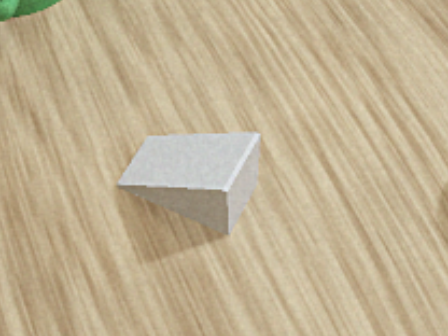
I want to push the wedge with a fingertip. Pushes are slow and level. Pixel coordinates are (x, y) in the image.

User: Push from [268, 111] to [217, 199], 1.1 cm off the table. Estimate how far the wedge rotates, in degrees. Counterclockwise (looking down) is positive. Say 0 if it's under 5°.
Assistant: -68
